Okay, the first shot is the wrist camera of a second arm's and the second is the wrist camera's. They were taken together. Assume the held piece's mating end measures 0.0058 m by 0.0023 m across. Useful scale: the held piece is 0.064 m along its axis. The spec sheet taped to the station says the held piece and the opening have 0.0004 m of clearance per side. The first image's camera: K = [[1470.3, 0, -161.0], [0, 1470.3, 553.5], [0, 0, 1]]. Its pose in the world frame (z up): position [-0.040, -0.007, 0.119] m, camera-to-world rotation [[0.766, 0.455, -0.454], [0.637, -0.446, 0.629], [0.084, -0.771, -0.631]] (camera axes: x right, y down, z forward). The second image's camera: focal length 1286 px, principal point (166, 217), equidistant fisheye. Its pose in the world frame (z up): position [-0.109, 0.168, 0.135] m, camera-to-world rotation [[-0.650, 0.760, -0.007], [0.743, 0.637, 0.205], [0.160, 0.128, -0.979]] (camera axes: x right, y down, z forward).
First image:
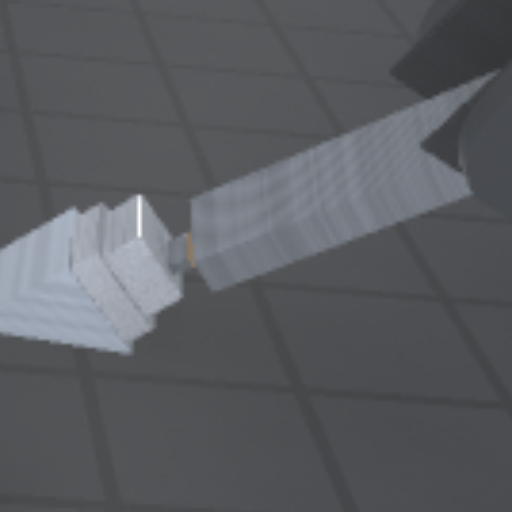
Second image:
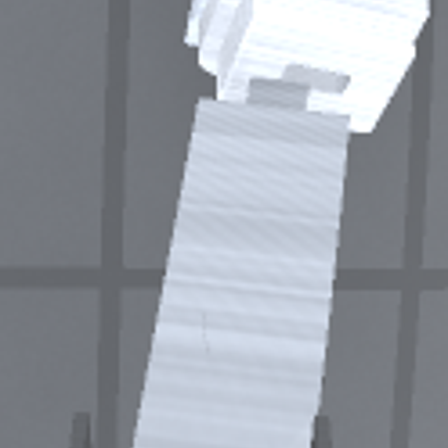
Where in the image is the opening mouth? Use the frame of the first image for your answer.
(161, 244)

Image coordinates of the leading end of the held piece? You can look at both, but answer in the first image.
(169, 258)

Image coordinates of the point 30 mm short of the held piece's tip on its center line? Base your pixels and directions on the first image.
(359, 182)

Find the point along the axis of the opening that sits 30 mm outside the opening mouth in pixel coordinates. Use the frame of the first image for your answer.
(337, 140)

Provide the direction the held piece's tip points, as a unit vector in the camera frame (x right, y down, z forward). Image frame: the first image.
[-0.81, 0.26, 0.53]

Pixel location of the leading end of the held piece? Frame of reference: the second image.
(278, 86)

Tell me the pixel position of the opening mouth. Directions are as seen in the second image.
(315, 79)

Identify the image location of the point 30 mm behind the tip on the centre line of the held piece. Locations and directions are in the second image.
(238, 360)

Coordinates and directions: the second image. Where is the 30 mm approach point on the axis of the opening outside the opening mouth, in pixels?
(331, 341)

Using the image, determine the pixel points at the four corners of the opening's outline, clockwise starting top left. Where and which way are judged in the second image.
(288, 62), (352, 76), (341, 96), (278, 83)

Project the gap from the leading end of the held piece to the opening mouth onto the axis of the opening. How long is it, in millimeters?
0.6 mm

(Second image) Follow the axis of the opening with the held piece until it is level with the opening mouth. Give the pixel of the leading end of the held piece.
(278, 82)

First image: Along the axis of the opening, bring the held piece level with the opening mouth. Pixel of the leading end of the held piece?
(166, 260)

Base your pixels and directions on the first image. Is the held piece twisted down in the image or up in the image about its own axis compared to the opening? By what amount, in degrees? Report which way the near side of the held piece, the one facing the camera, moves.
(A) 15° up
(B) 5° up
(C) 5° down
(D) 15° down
D

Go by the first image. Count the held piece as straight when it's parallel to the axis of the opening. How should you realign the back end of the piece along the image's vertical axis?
Tilt it up

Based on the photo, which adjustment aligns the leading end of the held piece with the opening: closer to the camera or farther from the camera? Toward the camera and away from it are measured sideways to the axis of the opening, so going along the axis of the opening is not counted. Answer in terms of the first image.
farther

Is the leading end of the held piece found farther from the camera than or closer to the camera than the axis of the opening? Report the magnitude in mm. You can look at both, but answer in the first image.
closer, 2.5 mm

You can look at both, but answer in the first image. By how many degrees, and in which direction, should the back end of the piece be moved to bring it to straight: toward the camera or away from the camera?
3°, away from the camera
